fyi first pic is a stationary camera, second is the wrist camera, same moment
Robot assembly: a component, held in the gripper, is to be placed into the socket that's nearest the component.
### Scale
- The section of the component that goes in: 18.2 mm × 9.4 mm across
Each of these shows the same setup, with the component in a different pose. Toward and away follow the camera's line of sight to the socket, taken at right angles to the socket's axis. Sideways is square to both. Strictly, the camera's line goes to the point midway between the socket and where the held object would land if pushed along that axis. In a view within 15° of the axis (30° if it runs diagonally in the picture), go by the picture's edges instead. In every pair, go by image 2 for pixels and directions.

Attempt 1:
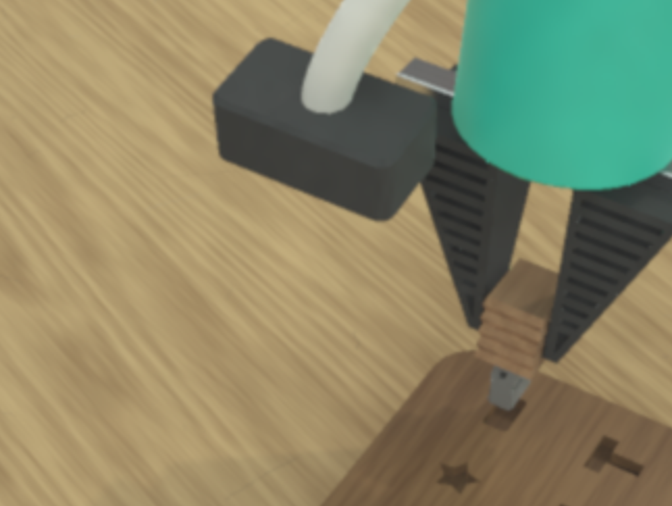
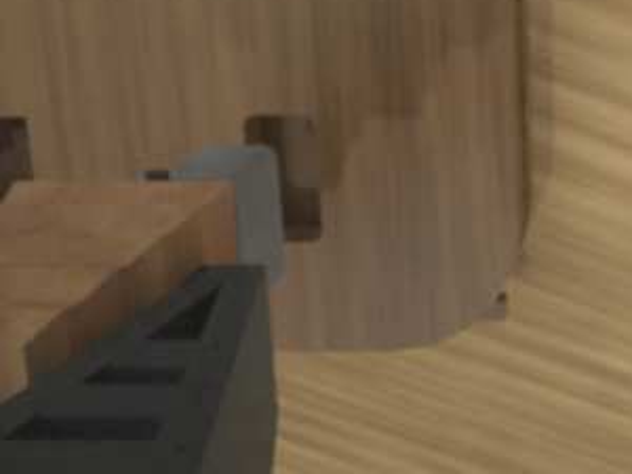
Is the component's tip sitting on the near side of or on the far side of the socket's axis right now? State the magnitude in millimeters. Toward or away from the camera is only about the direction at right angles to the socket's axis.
0.0 mm
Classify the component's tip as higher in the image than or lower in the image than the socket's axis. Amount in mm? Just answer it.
0.0 mm
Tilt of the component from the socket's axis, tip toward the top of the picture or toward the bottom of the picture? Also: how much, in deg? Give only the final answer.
0°
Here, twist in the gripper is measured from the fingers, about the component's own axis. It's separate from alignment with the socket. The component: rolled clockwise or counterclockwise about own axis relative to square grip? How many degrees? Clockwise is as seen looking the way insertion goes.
0°
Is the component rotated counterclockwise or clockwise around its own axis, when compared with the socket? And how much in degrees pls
0°
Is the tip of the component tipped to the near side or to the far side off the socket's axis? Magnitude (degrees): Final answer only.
0°
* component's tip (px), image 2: [246, 210]
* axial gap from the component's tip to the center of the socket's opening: 10.0 mm

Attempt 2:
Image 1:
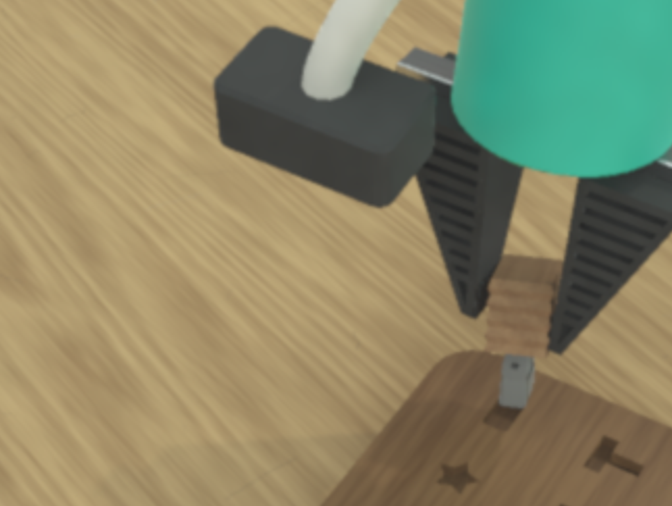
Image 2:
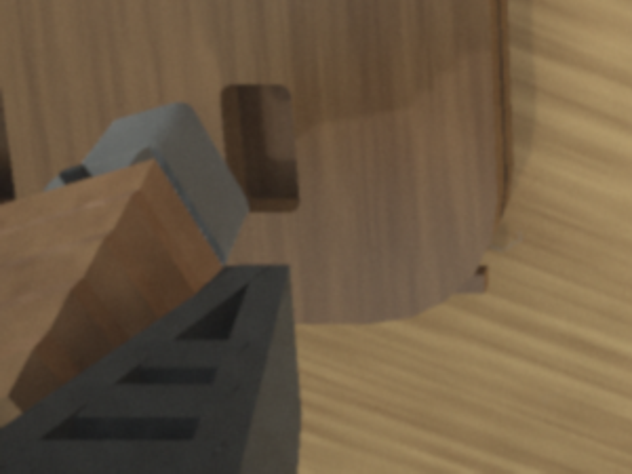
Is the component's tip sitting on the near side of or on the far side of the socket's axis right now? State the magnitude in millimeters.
1.7 mm to the far side
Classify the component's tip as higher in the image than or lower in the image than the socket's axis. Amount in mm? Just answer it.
3.8 mm higher
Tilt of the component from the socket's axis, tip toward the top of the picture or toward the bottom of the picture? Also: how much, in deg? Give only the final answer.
18° up
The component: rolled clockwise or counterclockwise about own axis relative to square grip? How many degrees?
13° counterclockwise
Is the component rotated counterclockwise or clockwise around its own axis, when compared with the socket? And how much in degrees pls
14° counterclockwise
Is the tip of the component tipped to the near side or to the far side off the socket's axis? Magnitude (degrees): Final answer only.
1° to the far side
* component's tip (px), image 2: [184, 165]
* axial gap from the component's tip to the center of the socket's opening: 11.3 mm

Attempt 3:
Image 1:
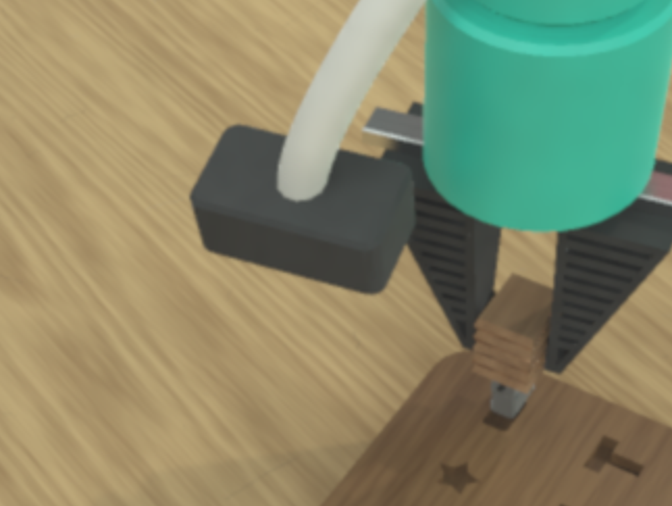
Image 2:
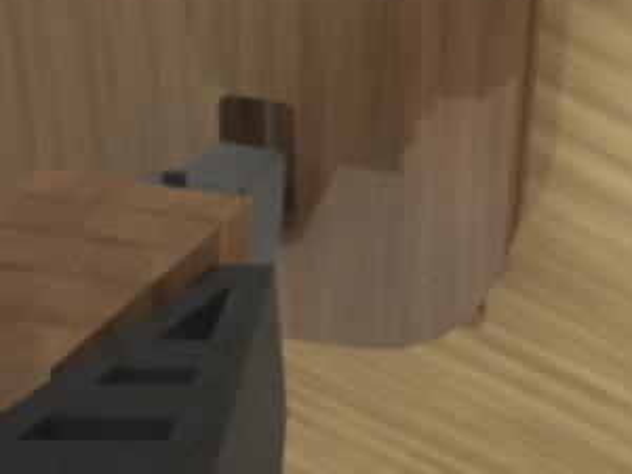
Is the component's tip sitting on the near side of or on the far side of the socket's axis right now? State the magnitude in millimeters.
4.2 mm to the far side
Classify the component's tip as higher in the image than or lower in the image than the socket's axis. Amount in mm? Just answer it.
3.3 mm lower
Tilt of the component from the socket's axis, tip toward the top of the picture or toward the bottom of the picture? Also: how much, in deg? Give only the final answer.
3° down
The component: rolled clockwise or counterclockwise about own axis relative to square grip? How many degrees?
9° clockwise
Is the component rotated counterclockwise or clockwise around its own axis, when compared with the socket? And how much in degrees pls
1° clockwise
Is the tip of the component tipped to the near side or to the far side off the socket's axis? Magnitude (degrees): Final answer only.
7° to the far side
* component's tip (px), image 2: [246, 210]
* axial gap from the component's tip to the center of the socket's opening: 2.5 mm

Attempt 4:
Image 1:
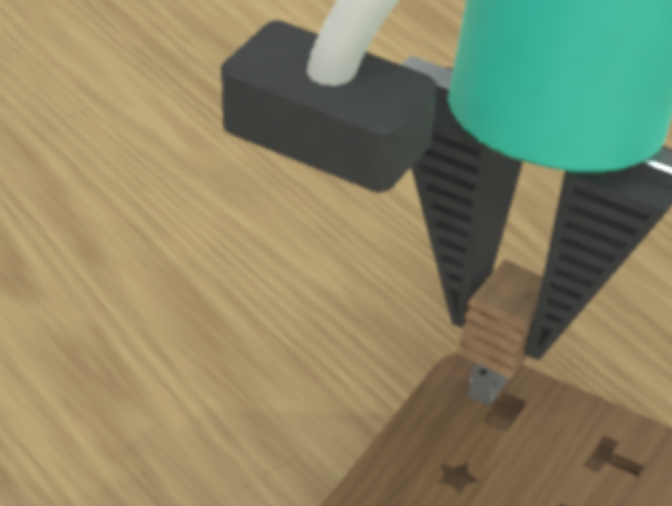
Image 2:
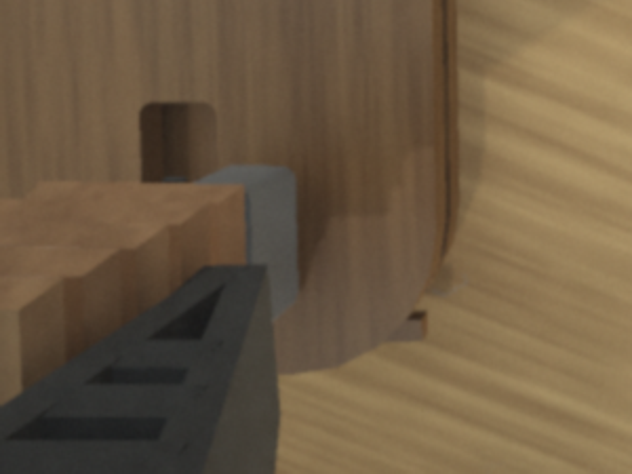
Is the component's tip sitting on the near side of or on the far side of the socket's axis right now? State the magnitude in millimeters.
5.3 mm to the near side
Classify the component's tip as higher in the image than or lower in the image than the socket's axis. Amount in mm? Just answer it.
12.0 mm lower
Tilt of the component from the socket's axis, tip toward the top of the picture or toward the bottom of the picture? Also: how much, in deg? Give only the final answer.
2° down
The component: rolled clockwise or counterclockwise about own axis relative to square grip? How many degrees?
0°
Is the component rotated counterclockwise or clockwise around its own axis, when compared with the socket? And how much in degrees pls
0°
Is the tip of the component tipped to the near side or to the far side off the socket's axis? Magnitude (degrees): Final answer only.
3° to the near side
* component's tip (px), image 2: [262, 233]
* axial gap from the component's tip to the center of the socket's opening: 0.4 mm

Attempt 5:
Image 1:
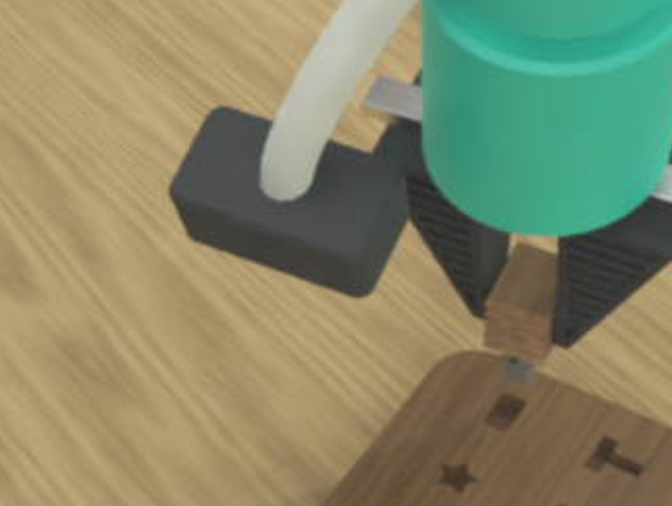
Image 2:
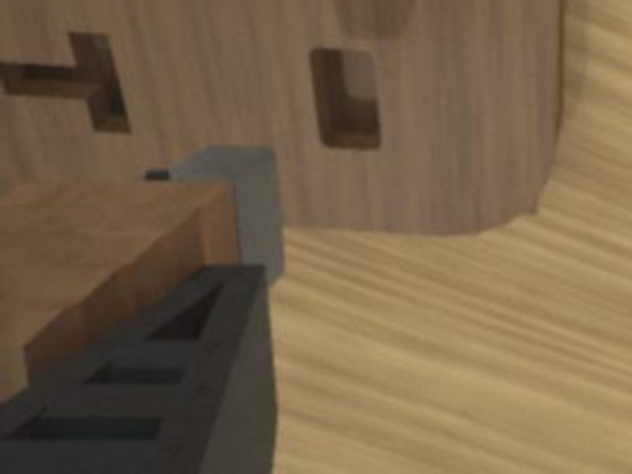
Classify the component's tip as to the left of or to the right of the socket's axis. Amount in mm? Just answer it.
2.7 mm left
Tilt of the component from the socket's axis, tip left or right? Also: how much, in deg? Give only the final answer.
9° right
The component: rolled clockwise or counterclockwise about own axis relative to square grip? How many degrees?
0°
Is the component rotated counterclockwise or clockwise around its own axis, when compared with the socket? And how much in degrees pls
4° counterclockwise
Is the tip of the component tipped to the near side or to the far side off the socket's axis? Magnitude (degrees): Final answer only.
13° to the far side
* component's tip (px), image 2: [246, 210]
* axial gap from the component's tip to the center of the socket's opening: 25.6 mm

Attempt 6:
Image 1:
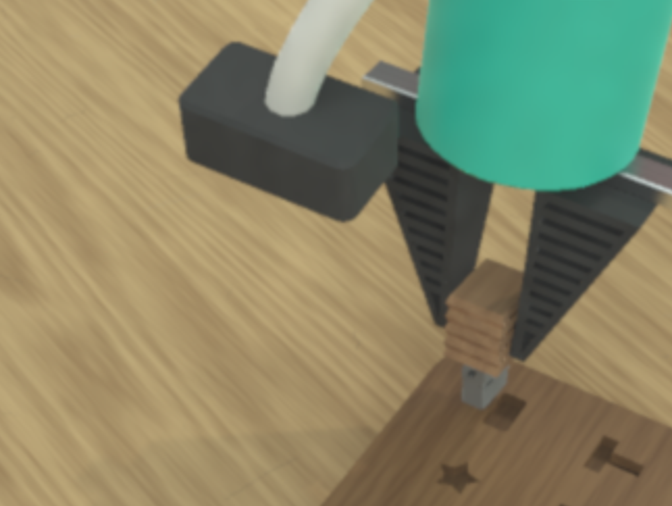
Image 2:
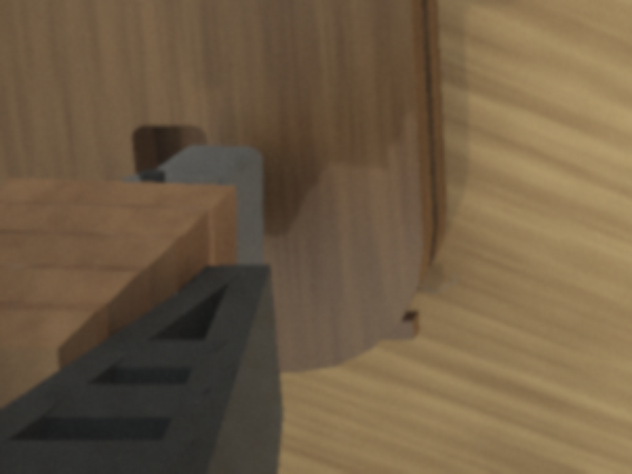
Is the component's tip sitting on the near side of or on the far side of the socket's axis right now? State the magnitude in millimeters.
7.2 mm to the near side
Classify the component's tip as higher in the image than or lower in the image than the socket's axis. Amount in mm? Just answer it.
5.9 mm lower
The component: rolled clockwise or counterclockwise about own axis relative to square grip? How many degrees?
4° clockwise
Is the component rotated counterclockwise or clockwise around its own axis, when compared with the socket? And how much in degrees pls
4° clockwise
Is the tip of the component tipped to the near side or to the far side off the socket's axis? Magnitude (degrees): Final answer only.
3° to the far side
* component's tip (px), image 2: [226, 211]
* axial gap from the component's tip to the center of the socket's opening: 4.6 mm
